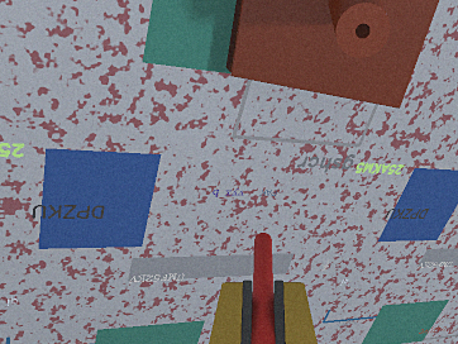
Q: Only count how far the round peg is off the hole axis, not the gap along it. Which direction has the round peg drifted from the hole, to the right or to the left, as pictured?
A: It has drifted to the left.
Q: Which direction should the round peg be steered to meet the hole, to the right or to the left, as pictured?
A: It should be steered to the right.
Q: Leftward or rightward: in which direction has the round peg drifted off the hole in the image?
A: Leftward
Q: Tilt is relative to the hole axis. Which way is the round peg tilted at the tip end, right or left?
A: Left
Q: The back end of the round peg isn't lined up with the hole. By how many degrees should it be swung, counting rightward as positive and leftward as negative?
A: -3°
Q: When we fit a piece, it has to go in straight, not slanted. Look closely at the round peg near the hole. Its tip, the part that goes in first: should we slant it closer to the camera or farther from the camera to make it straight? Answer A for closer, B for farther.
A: A
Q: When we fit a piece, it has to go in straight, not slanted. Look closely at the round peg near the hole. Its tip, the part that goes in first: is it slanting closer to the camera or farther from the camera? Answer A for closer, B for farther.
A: B
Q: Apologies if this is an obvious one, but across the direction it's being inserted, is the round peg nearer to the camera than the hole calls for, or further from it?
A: further
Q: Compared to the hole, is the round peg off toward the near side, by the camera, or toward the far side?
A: Toward the far side, 17 mm.
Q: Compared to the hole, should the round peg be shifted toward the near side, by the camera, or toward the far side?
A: Toward the near side, 17 mm.
